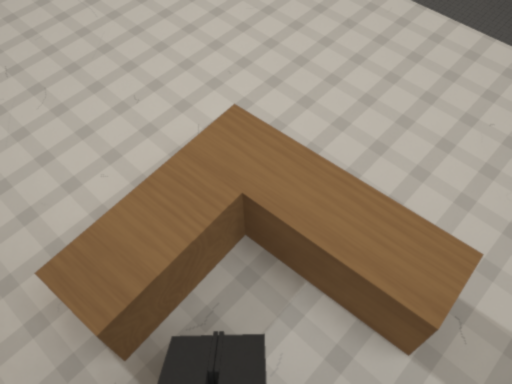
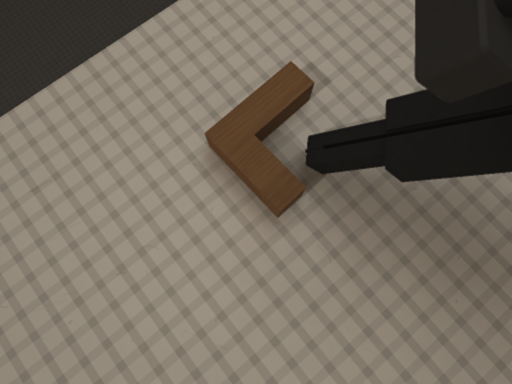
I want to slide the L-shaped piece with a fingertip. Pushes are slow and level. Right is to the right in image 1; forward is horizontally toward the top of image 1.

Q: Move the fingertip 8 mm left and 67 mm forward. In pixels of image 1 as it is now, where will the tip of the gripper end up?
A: [205, 155]

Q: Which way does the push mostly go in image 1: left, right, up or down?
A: up

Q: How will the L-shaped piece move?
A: It slides, and turns clockwise by about 45° (seen from above).

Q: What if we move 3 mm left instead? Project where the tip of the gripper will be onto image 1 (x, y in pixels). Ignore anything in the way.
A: [208, 368]
